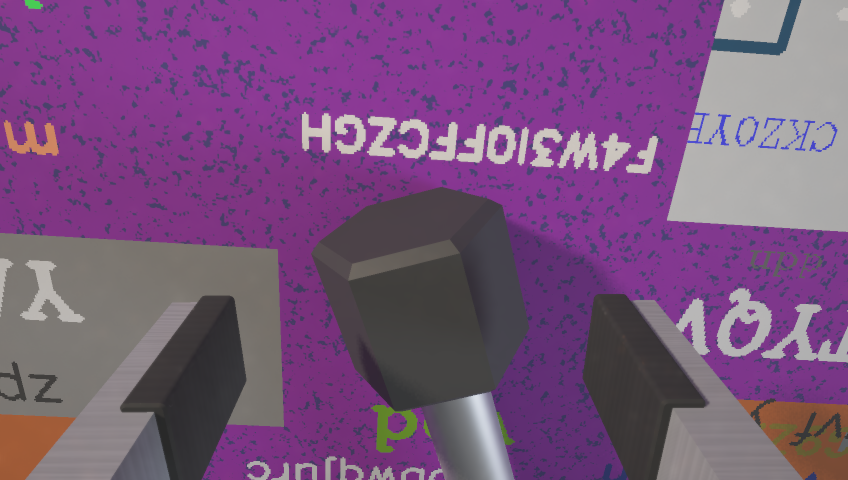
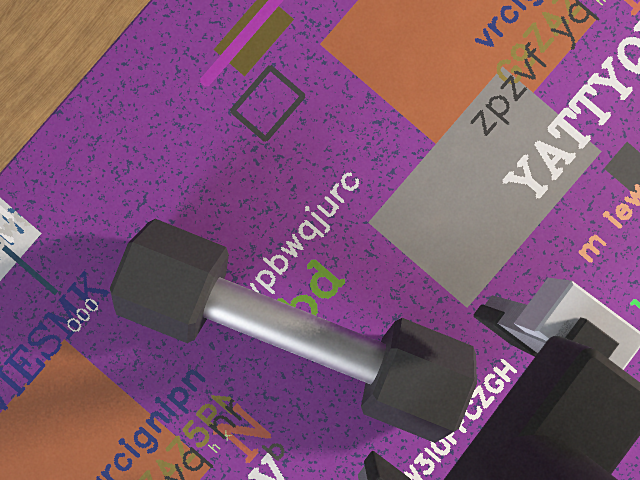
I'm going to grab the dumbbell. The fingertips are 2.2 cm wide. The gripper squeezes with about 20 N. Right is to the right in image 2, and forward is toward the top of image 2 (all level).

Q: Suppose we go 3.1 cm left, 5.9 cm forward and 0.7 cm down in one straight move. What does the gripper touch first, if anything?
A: Nothing
